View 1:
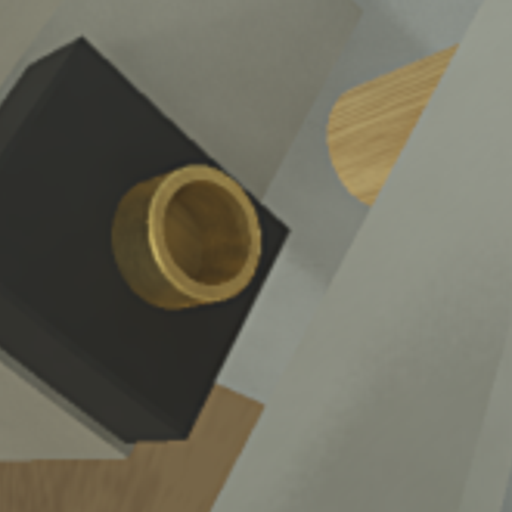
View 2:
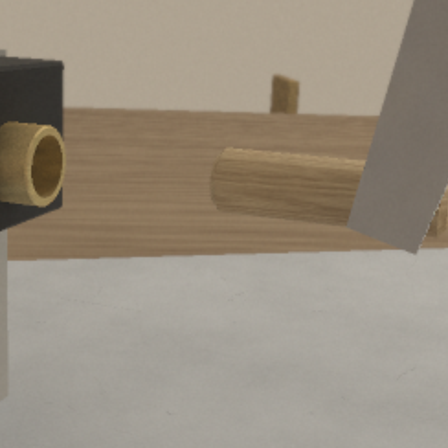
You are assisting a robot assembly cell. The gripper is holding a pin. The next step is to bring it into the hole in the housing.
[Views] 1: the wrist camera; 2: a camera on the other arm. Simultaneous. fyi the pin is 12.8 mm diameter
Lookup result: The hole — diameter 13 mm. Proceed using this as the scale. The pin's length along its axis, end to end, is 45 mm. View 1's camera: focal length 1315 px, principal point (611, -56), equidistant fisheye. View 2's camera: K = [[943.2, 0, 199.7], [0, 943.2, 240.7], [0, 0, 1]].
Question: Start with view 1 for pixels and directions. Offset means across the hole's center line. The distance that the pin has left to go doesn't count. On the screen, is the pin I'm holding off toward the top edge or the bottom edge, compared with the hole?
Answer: top

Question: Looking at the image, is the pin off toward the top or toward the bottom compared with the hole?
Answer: It's off toward the top of the image.

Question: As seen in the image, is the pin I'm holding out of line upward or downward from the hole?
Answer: upward

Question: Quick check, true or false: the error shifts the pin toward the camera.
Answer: True
